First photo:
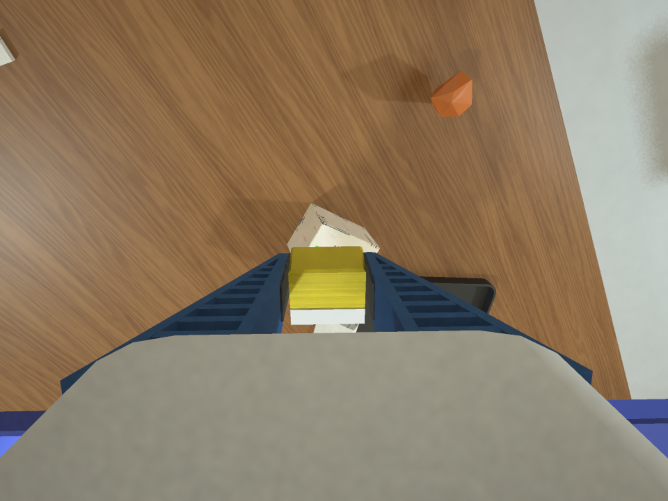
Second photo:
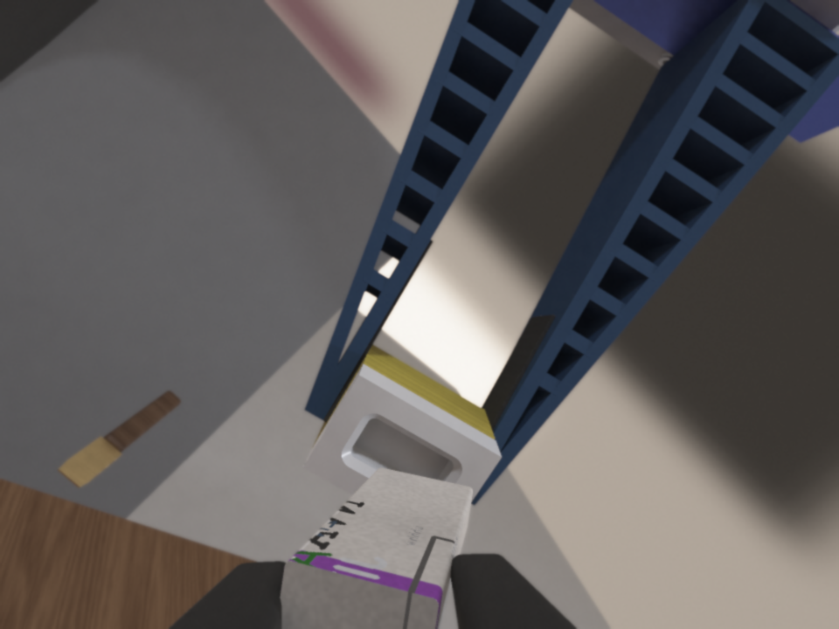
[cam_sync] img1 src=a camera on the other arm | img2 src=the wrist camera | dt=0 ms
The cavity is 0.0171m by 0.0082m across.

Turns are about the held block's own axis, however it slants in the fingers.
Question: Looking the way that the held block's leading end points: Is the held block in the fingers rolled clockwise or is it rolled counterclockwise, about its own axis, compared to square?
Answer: clockwise
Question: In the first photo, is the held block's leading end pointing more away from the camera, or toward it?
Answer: toward
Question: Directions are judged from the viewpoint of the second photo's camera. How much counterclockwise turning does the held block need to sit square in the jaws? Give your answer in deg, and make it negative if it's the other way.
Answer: 10
